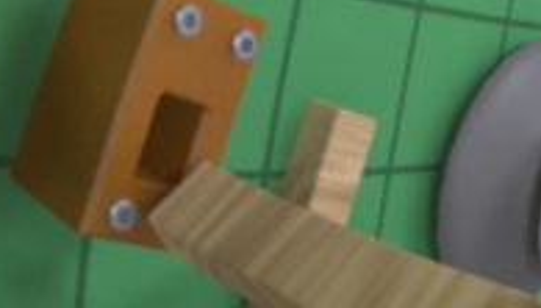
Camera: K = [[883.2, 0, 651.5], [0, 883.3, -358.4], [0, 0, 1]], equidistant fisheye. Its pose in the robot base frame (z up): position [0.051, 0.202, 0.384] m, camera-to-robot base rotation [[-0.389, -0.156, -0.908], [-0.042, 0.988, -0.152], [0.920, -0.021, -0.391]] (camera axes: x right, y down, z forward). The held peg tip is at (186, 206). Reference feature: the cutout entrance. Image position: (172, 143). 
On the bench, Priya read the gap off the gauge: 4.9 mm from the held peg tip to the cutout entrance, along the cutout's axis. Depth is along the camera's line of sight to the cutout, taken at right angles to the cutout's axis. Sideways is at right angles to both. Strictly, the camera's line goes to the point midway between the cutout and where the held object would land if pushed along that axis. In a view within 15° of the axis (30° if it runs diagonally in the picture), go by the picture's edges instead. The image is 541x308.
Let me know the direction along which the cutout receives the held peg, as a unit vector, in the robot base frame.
[0.00, 0.00, -1.00]

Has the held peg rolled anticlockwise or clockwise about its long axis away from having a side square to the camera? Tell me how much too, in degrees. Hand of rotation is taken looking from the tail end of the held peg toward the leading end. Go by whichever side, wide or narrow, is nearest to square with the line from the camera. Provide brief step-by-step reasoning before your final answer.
Across its leading end, its midline runs from (159, 233) to (213, 180)
Square to the camera, that would run from (169, 241) to (205, 171)
So it's rolled about 23° clockwise
Final answer: 23° clockwise

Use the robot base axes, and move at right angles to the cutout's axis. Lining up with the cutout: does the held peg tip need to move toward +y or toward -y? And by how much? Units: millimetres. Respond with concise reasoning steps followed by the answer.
Move toward the bottom of the picture ≈ -8.0 mm, along [0.65, 0.76, 0.00]
Move away from the viewer ≈ -4.2 mm, along [-0.76, 0.65, 0.00]
y: -8.0 × 0.76 + -4.2 × 0.65 = -8.8 mm
Final answer: 8.8 mm -y

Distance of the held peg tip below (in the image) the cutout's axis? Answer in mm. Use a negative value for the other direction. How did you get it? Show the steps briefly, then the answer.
Leading end at (186, 206), cutout at (172, 143)
Gap along the axis ≈ 4.9 mm
Pushed straight in, it lands at (167, 195)
Its miss has a component of 46.7 px toward the bottom of the picture
Scale that way ≈ 5.8 px/mm
Offset = 46.7 / 5.8 = 8.1 mm
Final answer: 8.1

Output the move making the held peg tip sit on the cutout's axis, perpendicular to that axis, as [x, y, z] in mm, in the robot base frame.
[-2.0, -8.8, 0.0]

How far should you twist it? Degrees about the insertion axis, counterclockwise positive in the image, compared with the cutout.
+37

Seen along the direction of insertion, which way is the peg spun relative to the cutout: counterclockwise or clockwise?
It's spun clockwise.

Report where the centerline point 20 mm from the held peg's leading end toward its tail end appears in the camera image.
(279, 256)

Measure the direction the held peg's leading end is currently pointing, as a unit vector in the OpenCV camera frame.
[-0.93, 0.00, 0.36]

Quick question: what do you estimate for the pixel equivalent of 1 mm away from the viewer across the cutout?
4.7

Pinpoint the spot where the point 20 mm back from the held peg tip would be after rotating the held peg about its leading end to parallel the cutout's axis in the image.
(275, 256)
